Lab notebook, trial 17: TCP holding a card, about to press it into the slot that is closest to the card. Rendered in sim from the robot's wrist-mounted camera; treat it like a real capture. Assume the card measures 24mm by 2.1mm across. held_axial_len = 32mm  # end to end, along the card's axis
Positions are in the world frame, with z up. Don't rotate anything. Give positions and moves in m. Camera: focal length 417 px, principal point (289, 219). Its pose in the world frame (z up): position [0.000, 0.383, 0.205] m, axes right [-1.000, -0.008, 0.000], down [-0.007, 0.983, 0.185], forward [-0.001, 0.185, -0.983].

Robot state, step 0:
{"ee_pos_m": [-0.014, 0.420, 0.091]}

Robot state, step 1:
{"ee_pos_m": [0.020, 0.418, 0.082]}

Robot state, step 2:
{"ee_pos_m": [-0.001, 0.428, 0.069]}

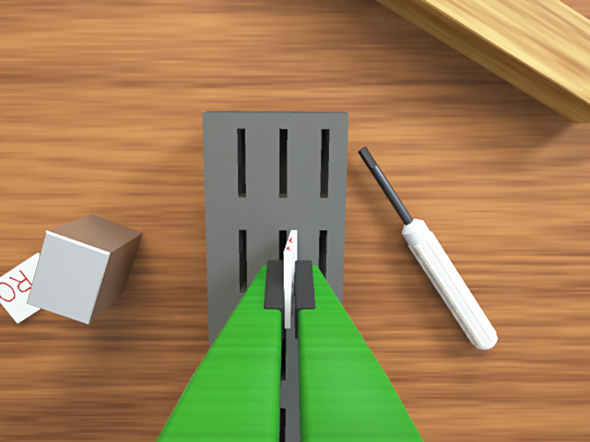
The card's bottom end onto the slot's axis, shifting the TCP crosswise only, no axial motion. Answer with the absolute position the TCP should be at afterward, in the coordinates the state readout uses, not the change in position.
[0.003, 0.428, 0.069]
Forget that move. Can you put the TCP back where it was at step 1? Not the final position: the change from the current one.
[0.021, -0.010, 0.013]
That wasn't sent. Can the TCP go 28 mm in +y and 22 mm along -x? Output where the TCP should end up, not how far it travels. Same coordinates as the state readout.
[-0.023, 0.456, 0.069]
